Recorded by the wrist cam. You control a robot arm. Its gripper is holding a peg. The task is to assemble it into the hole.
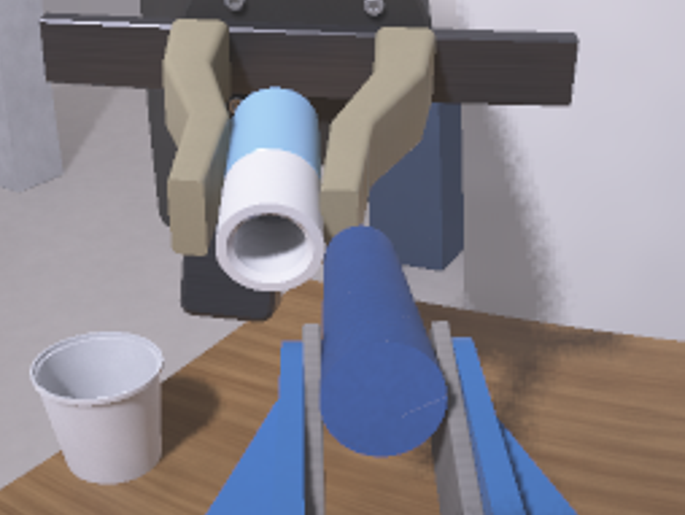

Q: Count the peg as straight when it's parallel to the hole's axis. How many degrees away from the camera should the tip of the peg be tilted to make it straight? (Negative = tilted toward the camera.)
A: -24°

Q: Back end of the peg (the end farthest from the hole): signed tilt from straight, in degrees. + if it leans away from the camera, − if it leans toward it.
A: -24°

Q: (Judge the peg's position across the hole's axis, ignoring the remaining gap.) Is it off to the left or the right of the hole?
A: right

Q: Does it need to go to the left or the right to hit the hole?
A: left

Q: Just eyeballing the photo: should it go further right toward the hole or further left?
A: It should go further left.
